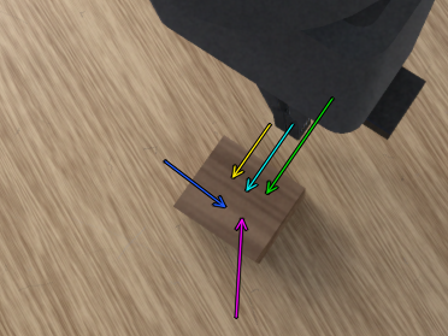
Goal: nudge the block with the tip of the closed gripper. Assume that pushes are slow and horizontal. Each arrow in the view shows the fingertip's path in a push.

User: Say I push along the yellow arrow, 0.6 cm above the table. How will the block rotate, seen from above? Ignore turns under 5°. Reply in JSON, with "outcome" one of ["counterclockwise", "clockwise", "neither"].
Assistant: {"outcome": "counterclockwise"}
